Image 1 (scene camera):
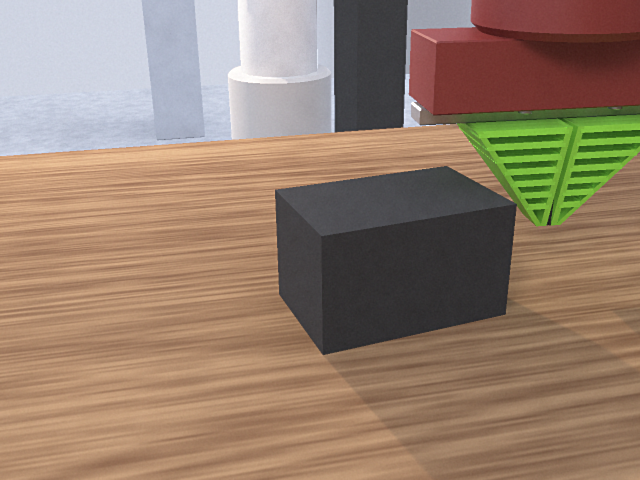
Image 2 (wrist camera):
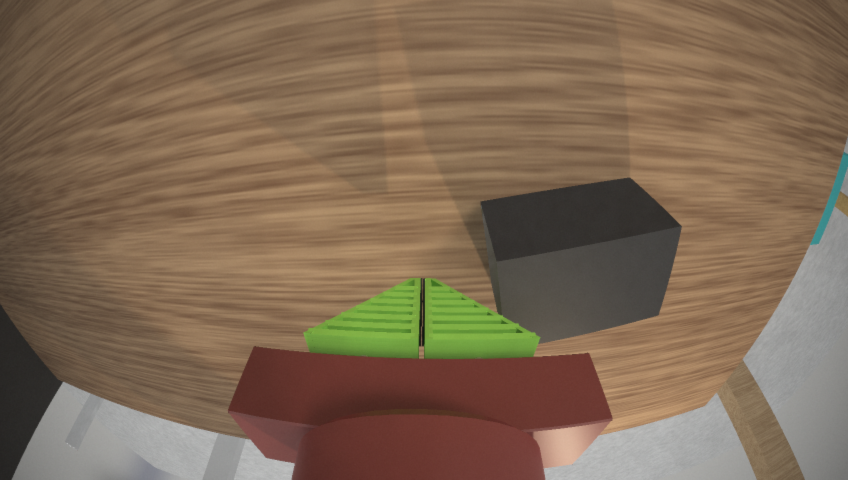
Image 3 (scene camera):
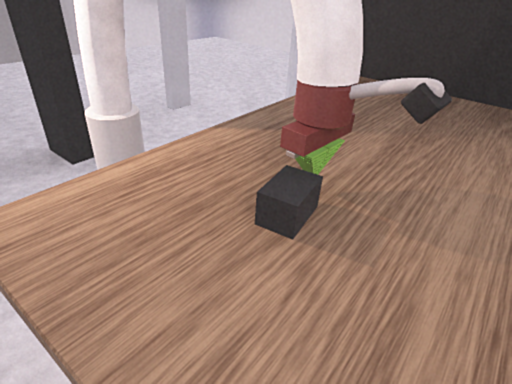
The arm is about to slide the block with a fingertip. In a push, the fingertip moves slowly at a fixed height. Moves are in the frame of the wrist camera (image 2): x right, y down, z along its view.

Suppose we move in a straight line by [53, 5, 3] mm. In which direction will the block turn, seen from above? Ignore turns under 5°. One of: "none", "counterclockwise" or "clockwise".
counterclockwise
